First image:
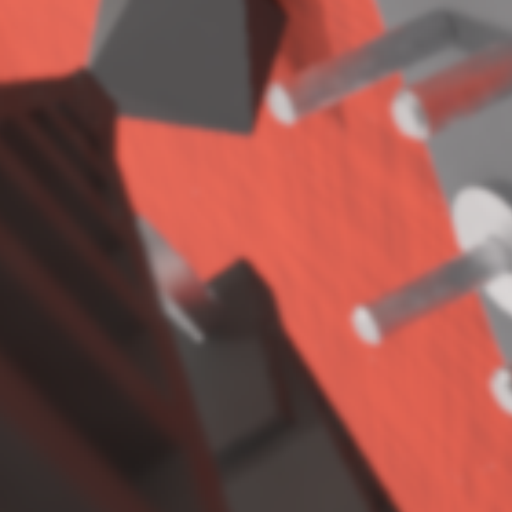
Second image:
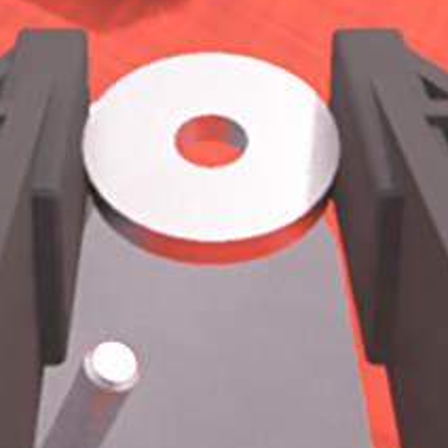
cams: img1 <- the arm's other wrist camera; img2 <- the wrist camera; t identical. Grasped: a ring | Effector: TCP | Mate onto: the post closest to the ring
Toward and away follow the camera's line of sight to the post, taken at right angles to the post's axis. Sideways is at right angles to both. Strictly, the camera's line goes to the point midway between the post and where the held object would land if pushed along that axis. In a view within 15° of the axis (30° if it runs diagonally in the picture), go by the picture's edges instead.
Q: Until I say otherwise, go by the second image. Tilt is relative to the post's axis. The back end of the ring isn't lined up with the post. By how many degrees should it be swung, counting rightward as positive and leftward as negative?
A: +17°
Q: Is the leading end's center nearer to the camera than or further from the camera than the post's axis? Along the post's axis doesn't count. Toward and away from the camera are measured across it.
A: Further
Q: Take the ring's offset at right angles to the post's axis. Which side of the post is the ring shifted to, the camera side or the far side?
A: The far side, 1 mm.
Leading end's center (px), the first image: (153, 238)
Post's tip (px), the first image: (404, 118)
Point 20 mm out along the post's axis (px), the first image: (270, 184)
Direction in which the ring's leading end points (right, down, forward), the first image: [0.73, -0.68, 0.07]
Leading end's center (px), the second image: (210, 168)
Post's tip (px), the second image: (114, 361)
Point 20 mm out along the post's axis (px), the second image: (163, 266)
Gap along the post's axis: 36 mm
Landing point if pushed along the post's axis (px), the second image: (114, 355)
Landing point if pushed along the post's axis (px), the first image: (401, 117)
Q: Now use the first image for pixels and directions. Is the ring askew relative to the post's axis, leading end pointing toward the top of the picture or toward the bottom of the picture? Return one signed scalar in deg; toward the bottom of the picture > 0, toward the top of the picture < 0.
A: -17
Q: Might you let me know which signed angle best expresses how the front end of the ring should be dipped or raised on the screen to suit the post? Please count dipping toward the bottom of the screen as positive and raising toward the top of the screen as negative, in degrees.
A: +17°
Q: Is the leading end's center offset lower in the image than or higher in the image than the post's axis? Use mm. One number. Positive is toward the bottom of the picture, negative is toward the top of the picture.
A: 0
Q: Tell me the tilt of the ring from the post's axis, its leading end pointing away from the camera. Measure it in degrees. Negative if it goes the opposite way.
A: -7
